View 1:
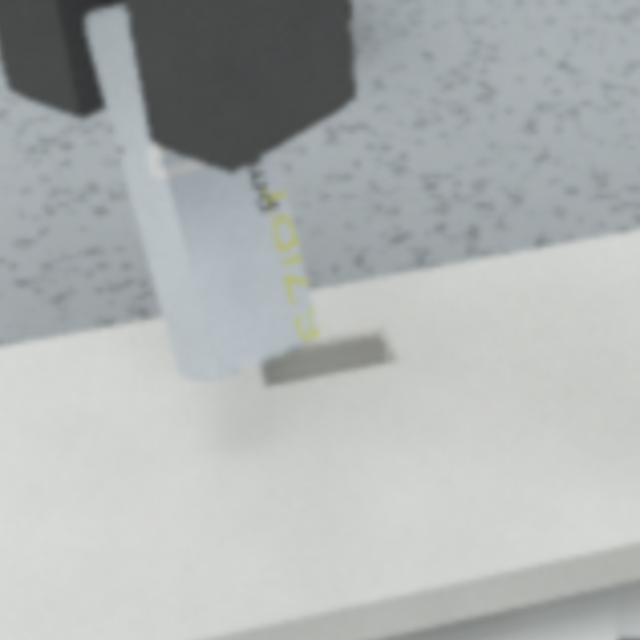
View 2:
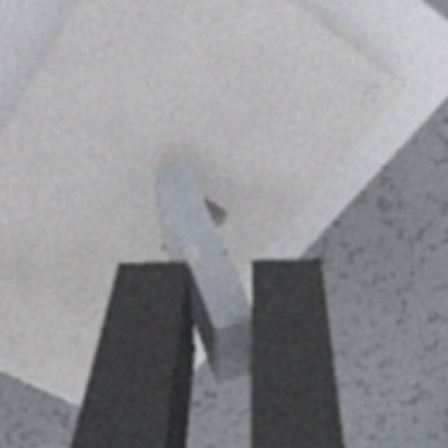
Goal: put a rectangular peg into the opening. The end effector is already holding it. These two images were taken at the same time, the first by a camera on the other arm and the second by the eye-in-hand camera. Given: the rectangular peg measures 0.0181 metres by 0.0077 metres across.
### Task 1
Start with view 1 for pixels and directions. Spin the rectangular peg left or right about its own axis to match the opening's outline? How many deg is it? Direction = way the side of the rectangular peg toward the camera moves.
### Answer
37° left

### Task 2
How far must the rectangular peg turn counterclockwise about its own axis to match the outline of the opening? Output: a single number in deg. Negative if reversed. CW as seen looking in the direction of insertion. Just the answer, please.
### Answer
-37

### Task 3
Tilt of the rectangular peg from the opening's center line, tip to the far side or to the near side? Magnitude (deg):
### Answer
21° to the near side

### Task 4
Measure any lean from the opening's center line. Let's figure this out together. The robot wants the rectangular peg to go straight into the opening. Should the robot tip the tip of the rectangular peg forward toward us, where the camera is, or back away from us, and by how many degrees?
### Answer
Back away from us, 21 degrees.

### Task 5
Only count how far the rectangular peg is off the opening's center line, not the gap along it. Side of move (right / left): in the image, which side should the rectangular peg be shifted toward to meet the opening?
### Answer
Right

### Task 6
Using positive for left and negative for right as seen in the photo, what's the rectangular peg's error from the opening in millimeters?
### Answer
+10.0 mm

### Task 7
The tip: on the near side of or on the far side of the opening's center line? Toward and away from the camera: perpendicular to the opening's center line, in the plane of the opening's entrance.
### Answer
Near side

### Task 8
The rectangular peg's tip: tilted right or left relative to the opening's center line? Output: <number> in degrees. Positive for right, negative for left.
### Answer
6

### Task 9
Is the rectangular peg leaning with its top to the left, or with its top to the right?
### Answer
Top to the left

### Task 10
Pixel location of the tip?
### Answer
[251, 359]

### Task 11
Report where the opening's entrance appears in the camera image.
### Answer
[326, 356]

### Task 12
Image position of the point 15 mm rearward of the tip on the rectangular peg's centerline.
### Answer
[223, 246]

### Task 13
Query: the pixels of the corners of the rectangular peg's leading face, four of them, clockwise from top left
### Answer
[187, 379], [280, 339], [313, 340], [220, 380]

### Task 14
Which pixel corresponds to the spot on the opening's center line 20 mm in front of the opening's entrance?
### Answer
[312, 232]

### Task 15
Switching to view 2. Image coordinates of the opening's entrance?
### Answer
[195, 230]

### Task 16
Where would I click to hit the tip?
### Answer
[171, 195]

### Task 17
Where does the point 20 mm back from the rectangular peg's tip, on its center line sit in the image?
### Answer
[196, 256]

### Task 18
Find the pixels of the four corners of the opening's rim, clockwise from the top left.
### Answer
[201, 197], [228, 213], [188, 261], [162, 247]

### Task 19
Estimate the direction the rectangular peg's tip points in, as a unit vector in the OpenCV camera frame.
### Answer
[-0.35, -0.64, 0.69]

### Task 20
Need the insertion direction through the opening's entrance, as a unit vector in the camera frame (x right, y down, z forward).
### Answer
[-0.01, -0.54, 0.84]

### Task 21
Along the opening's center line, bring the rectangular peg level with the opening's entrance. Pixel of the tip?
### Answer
[175, 171]

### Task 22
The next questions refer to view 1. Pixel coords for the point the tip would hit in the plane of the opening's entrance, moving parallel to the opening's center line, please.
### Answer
[261, 424]
